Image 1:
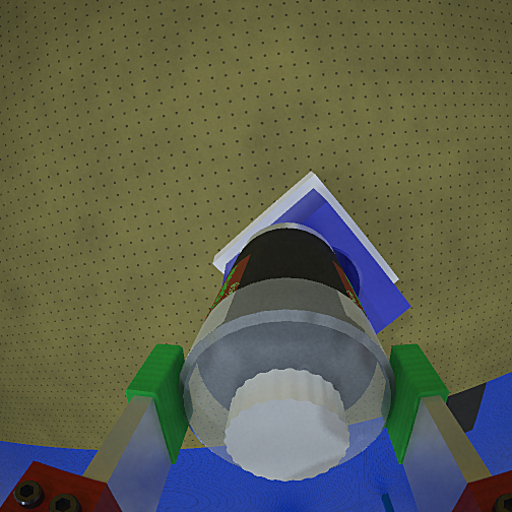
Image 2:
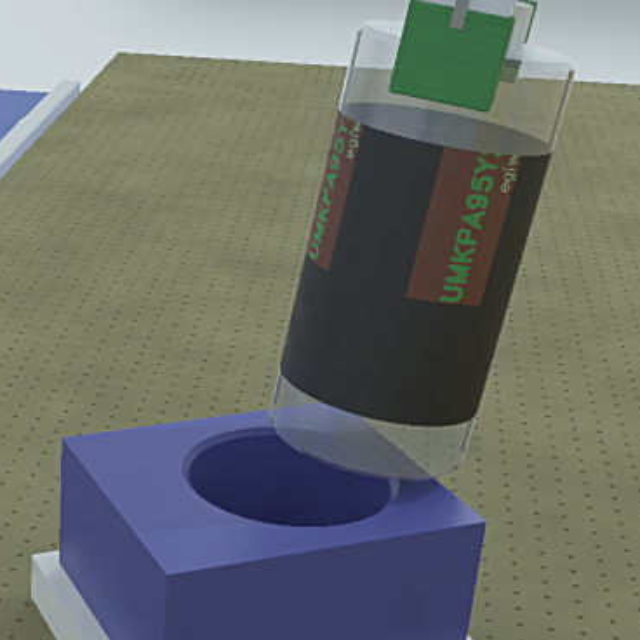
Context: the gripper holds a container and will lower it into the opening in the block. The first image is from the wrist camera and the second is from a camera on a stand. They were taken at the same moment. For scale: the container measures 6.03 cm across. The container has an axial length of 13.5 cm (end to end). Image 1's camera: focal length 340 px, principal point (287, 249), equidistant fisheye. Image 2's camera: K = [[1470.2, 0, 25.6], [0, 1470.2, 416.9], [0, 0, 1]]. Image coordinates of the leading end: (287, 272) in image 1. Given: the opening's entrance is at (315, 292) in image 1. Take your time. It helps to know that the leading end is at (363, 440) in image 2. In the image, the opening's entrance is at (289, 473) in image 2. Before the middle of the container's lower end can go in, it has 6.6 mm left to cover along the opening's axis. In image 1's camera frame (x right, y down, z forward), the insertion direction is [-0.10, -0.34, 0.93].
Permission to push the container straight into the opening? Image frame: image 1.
Not yet. Tilt the container's rear end 4° right and 7° away from the camera, pivoting on its leading end. Shift the container 12.6 mm right and 22.9 mm away from the camera. Then push it straight in.
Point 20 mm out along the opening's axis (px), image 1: (320, 308)
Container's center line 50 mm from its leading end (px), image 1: (287, 305)
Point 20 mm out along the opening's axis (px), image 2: (295, 414)
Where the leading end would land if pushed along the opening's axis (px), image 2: (361, 459)
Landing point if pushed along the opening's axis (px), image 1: (286, 267)
